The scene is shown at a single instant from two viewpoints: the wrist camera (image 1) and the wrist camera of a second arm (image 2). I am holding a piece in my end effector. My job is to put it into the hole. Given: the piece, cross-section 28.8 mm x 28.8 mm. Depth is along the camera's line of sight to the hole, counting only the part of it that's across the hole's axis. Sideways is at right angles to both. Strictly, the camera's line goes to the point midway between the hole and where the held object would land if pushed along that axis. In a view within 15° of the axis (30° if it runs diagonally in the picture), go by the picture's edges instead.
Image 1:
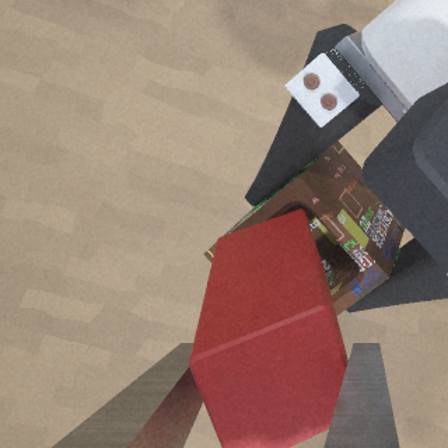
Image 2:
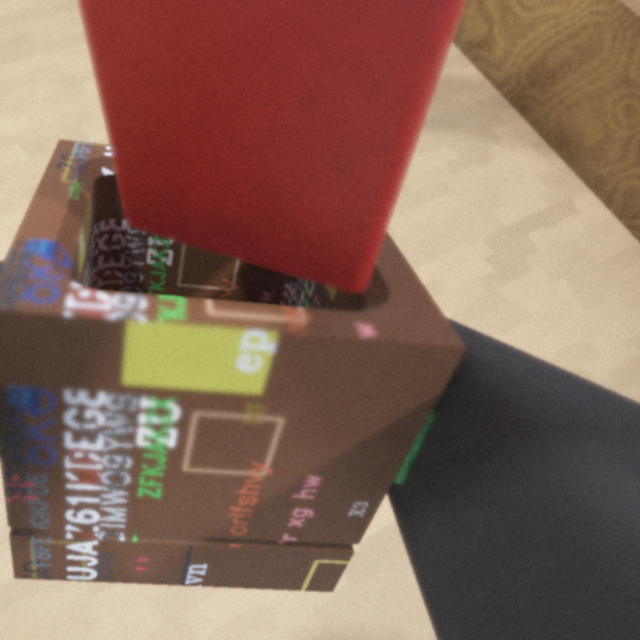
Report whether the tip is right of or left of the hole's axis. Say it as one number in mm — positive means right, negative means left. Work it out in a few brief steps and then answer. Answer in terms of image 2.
Tip at (277, 178), hole at (215, 218)
Gap along the axis ≈ 5.8 mm
Pushed straight in, it lands at (267, 221)
Its miss has a component of 51.5 px right
Scale that way ≈ 7.73 px/mm
Offset = 51.5 / 7.73 = 6.7 mm
=> 6.7
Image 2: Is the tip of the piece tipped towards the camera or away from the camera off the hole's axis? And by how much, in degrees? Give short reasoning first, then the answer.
If it were straight, the piece would be seen about 70° from end-on
It's seen about 48° from end-on
Its back end leans 70 - 48 = 22° towards the camera, so its tip points away from the camera
=> Away, 22°
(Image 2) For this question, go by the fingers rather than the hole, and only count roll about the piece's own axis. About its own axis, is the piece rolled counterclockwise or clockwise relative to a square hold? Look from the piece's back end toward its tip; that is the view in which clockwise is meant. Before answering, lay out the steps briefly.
Across its tip, its midline runs from (178, 154) to (388, 206)
Square in the fingers, that would run from (191, 138) to (377, 225)
So it's rolled about 15° counterclockwise
=> Counterclockwise
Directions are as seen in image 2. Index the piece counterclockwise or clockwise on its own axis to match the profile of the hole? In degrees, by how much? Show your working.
Across its tip, its midline runs from (178, 154) to (388, 206)
Matched to the hole, that would run from (168, 186) to (389, 171)
So it's rolled about 25° clockwise
=> Counterclockwise, 25°
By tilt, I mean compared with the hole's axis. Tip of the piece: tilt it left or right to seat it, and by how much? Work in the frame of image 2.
Left by 7°
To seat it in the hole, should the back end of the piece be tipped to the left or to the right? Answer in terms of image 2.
right
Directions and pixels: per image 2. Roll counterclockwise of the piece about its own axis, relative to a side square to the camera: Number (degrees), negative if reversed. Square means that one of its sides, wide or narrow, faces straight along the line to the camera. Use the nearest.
-16
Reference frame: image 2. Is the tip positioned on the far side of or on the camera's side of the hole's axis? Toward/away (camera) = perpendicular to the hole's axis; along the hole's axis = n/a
Far side
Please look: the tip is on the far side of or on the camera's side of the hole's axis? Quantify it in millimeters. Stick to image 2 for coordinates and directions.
Far side, 2.2 mm
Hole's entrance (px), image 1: (295, 265)
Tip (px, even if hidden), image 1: (273, 260)
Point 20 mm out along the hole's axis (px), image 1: (273, 298)
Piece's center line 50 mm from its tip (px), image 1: (277, 341)
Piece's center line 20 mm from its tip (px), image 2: (292, 17)
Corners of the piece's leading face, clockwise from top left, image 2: (217, 93), (414, 134), (357, 293), (130, 226)
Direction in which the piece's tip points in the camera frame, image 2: [0.08, 0.54, 0.84]
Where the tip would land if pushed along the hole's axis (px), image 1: (280, 252)
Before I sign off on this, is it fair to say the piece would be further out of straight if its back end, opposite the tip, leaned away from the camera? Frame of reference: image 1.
No
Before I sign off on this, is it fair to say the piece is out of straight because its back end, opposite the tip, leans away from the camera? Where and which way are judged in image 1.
No
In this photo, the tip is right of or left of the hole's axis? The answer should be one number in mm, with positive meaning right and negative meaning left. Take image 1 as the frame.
-7.0
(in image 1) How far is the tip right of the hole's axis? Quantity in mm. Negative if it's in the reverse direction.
-7.0
